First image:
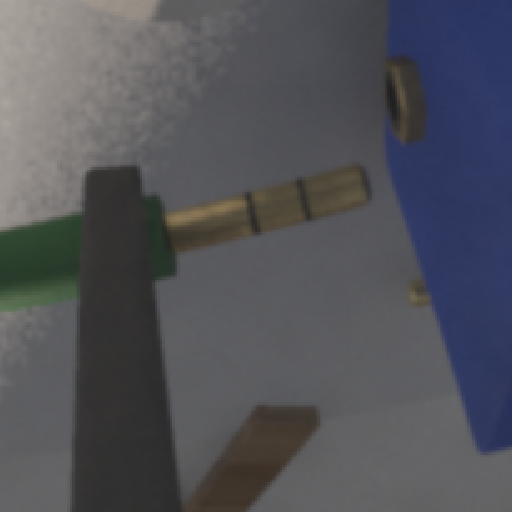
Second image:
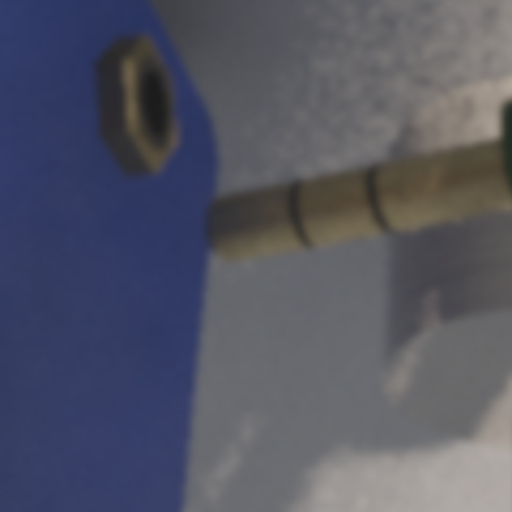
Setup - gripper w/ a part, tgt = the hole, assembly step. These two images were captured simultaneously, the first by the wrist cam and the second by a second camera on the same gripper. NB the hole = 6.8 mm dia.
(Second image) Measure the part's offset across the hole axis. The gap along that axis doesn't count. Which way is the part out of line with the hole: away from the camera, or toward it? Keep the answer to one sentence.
It is out of line toward the camera.

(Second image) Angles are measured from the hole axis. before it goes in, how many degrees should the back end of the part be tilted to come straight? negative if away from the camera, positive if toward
-6°

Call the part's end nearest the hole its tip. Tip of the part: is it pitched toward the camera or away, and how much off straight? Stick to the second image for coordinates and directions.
Away, 6°

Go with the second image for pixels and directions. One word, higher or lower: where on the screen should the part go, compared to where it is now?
higher

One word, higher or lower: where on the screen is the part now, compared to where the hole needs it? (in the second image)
lower

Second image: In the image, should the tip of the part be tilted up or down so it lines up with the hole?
up

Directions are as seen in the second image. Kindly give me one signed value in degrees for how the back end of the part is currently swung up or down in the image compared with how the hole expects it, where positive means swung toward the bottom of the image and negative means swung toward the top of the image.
-5°
